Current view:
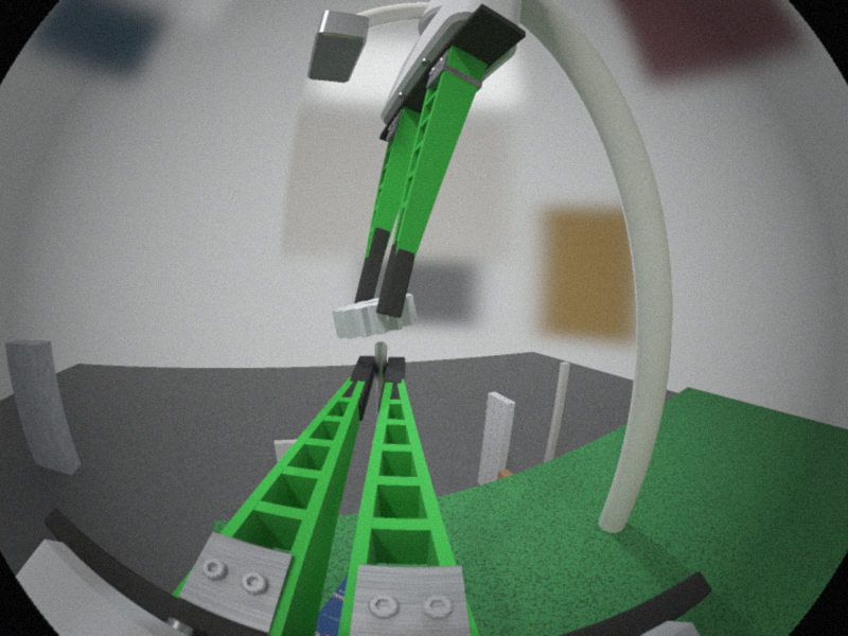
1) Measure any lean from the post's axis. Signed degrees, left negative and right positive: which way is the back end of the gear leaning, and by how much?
-12°

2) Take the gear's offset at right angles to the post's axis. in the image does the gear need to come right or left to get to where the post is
right

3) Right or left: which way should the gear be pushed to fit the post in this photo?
It should be pushed to the right.
